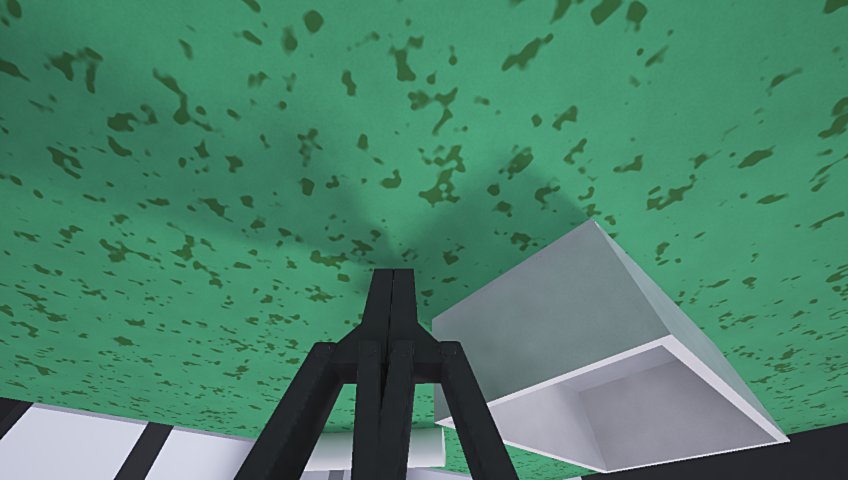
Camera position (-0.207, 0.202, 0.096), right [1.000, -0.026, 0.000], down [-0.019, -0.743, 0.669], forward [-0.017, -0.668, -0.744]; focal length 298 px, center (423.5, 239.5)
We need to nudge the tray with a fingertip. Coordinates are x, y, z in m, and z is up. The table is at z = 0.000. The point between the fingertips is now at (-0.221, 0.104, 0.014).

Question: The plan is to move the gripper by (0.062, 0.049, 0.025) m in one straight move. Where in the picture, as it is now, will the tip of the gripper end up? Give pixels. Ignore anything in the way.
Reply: (618, 231)

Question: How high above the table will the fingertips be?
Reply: 0.039 m

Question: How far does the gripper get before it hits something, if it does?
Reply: All the way
